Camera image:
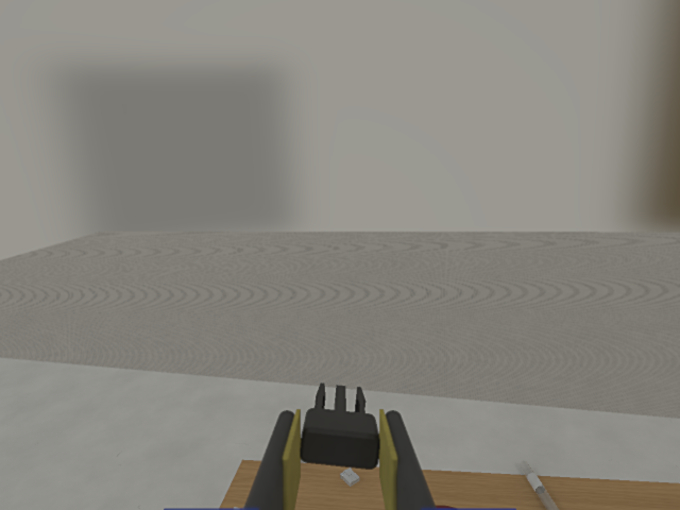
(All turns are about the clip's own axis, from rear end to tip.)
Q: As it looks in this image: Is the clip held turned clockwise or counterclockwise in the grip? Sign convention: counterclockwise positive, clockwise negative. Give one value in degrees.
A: -6

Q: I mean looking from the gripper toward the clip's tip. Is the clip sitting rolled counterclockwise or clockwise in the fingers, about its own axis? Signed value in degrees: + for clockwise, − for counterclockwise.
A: 6

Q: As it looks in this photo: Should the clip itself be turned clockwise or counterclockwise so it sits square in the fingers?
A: Counterclockwise

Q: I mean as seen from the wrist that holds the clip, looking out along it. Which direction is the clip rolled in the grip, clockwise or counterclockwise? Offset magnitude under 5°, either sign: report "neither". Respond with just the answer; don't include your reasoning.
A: Clockwise
